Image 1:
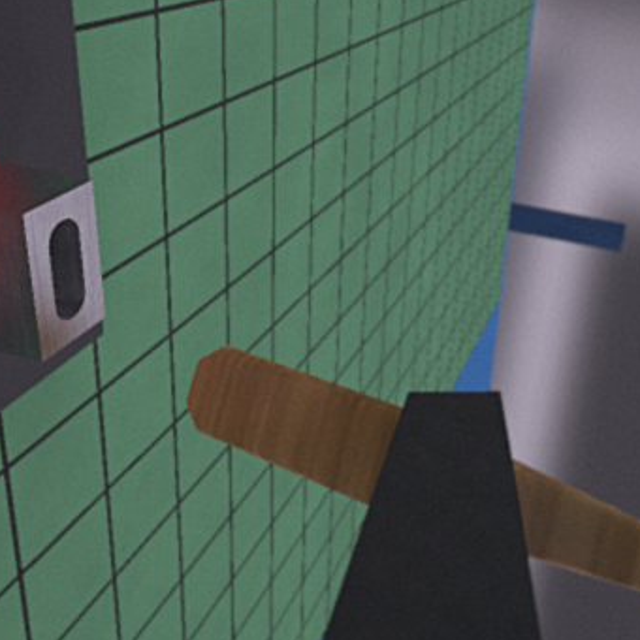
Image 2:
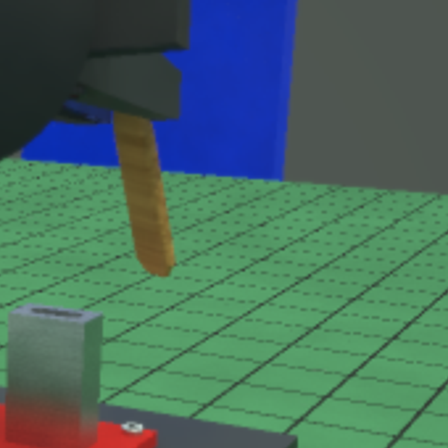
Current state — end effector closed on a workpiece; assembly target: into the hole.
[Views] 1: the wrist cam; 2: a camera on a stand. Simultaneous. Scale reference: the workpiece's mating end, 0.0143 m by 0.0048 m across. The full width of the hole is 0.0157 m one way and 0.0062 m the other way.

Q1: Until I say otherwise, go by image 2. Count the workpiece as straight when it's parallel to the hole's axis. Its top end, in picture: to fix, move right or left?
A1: right

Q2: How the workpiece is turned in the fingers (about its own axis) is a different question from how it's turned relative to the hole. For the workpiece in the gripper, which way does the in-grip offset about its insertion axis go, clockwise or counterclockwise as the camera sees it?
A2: clockwise

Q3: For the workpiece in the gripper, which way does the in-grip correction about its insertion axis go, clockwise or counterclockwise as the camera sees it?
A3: counterclockwise

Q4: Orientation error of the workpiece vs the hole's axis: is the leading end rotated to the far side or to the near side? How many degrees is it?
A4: 13° to the far side

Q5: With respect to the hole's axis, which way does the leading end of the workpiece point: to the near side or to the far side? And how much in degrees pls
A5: 13° to the far side

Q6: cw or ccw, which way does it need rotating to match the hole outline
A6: ccw

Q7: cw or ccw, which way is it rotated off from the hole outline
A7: cw

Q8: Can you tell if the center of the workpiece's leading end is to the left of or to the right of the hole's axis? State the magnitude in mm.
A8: 27.3 mm right

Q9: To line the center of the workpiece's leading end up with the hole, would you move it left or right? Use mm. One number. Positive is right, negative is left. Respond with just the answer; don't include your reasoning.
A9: -27.3
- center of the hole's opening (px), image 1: (67,270)
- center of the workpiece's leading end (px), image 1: (198,382)
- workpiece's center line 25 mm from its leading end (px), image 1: (314,427)
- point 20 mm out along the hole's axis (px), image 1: (193,298)
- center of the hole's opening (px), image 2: (55,312)
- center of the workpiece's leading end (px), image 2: (157,272)
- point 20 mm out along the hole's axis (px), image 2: (58,241)
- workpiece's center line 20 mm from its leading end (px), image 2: (146,205)
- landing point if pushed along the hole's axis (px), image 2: (155,314)
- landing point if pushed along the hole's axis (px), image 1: (134,366)

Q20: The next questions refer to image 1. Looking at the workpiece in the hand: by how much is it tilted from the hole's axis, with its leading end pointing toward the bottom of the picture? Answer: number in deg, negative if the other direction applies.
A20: -5

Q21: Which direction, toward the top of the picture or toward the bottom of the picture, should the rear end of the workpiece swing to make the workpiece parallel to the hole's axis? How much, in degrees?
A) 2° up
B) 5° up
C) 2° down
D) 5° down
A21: B
